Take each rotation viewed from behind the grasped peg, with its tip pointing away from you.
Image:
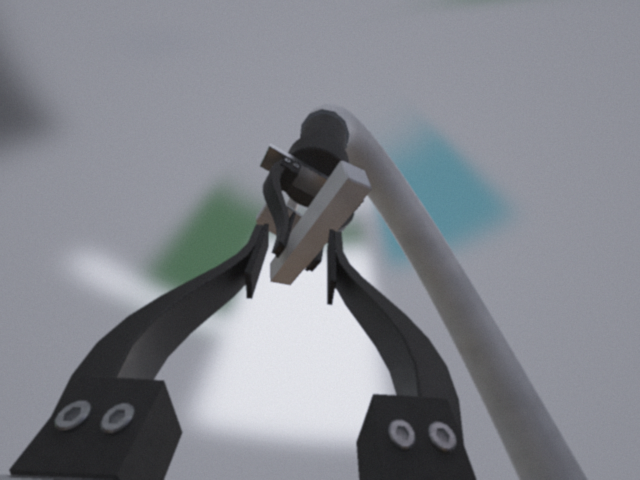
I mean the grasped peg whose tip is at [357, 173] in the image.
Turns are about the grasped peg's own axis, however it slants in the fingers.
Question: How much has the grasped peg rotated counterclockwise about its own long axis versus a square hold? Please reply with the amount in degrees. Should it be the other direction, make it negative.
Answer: -16

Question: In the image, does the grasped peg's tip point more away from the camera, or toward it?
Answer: Toward

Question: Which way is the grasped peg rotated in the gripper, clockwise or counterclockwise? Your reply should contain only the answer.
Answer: Clockwise
